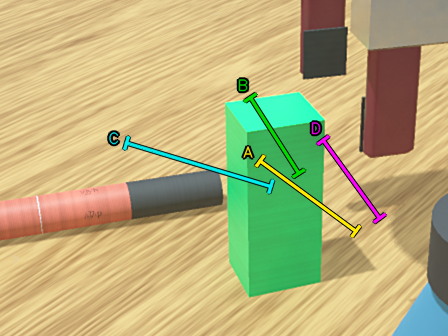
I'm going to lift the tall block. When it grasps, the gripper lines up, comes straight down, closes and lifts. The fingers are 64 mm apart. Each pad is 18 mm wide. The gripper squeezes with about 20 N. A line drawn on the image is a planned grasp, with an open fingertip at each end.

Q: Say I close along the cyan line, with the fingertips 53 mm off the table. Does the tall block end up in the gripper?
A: No
